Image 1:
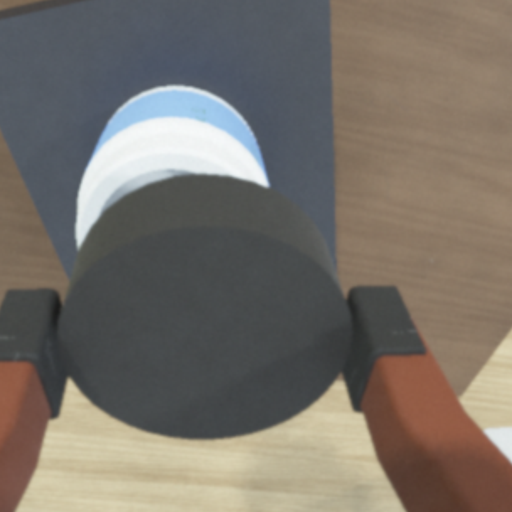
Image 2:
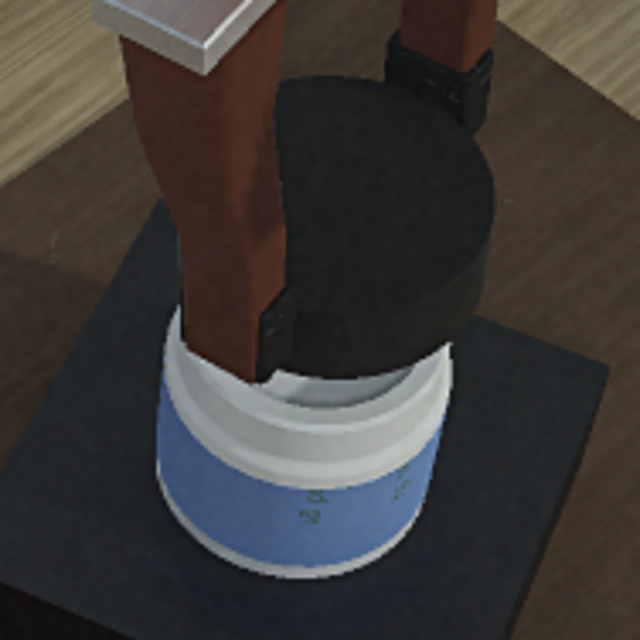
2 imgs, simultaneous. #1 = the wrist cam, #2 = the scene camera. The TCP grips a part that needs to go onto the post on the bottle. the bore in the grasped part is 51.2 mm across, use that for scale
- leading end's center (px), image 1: (205, 296)
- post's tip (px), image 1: (175, 248)
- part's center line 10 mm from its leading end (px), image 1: (206, 327)
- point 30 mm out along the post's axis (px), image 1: (170, 317)
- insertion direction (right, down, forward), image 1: [-0.04, -0.67, 0.74]
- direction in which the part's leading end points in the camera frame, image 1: [-0.05, -0.72, 0.69]
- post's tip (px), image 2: (315, 316)
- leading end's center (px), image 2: (331, 257)
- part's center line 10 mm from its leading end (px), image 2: (333, 220)
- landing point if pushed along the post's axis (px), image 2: (314, 354)
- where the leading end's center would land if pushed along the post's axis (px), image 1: (204, 232)

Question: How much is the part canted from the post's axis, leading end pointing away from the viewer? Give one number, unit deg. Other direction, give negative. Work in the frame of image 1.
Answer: -3.7

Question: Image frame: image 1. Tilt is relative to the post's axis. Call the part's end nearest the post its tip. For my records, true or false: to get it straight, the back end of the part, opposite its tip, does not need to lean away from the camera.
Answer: True

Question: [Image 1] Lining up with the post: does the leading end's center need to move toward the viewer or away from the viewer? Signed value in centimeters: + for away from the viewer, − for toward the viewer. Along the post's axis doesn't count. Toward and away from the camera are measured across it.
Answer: +0.49

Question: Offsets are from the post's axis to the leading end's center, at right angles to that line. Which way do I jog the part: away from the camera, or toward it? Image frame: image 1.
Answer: away

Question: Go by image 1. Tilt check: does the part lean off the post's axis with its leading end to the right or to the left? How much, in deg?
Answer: 0.7 degrees left
